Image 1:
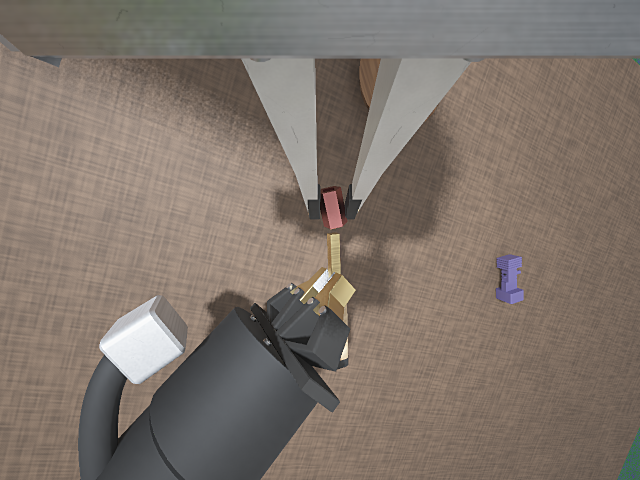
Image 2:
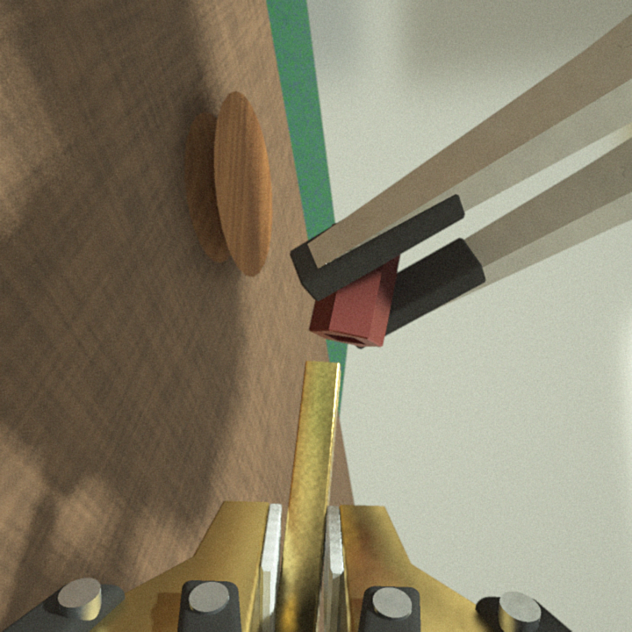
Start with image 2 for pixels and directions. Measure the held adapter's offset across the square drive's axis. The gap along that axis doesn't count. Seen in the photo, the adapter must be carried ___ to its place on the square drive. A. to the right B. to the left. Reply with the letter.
B
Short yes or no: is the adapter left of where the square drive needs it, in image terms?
No
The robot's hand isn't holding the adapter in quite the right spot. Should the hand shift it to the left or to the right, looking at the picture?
It should shift it to the left.
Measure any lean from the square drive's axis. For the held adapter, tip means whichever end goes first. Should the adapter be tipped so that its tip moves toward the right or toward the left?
Its tip should move toward the right.
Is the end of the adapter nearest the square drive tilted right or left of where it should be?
left
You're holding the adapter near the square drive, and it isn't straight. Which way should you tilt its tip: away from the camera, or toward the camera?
toward
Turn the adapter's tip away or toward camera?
toward
